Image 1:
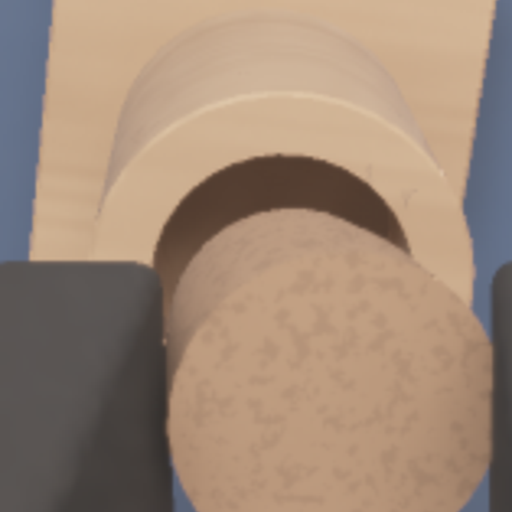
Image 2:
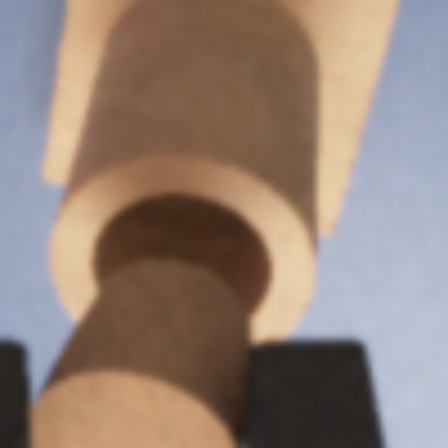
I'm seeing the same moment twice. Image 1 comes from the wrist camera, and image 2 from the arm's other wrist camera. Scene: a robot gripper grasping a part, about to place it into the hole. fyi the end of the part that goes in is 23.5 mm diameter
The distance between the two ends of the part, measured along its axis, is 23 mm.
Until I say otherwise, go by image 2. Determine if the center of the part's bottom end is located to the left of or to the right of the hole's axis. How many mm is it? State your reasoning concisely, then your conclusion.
Leading end at (173, 324), hole at (181, 269)
Gap along the axis ≈ 11.8 mm
Pushed straight in, it lands at (181, 267)
Its miss has a component of 0.2 px to the left
Scale that way ≈ 7.63 px/mm
Offset = 0.2 / 7.63 = 0.0 mm
So: 0.0 mm
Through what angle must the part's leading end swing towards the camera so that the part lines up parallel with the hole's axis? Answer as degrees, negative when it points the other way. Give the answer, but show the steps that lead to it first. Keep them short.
If it were straight, the part would be seen about 39° from end-on
It's seen about 42° from end-on
Its tail end leans 42 - 39 = 3° further from the camera, so its leading end points nearer to the camera
So: -3
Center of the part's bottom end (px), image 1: (289, 325)
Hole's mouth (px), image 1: (283, 282)
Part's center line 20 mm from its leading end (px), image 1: (330, 401)
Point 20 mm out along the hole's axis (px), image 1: (293, 354)
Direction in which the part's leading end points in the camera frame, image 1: [-0.23, -0.29, 0.93]
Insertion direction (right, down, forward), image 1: [-0.12, -0.31, 0.94]
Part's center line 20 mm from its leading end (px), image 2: (136, 434)
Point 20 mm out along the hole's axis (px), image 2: (166, 368)
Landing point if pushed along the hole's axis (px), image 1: (283, 285)
